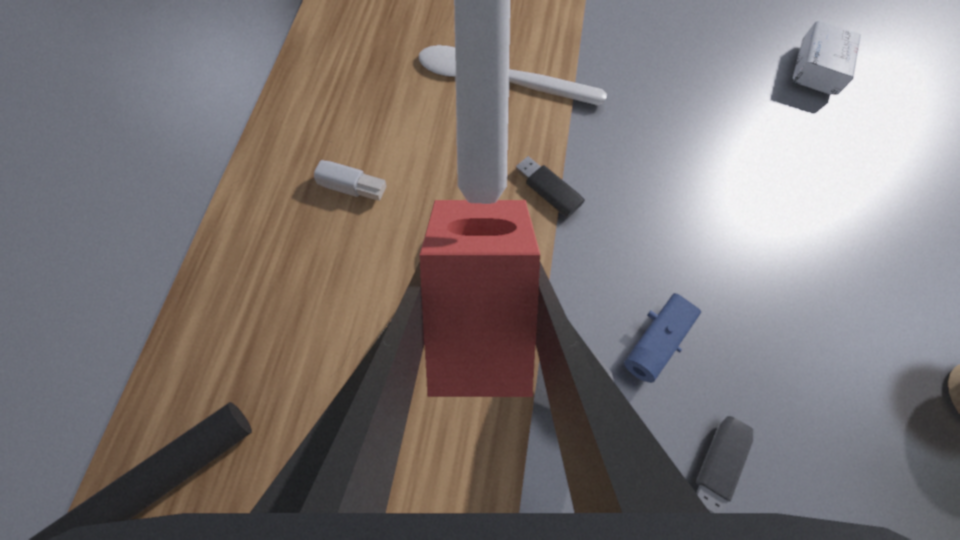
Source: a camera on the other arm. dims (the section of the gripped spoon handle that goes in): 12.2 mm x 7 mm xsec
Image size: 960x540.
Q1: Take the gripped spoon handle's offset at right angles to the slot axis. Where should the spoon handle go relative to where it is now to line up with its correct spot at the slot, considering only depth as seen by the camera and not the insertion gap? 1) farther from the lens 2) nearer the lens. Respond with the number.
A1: 1
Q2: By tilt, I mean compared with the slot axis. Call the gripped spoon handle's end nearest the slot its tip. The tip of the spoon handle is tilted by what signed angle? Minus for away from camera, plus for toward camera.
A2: +3°
